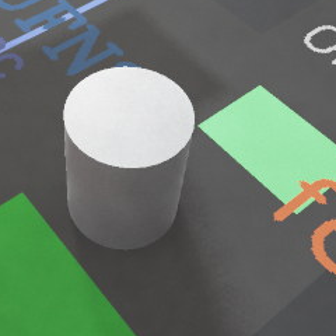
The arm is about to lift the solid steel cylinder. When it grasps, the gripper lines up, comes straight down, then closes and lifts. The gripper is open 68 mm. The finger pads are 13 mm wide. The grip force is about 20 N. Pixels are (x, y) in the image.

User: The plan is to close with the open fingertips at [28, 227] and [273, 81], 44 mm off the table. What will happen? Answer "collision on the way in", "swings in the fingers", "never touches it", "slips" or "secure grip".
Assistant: never touches it
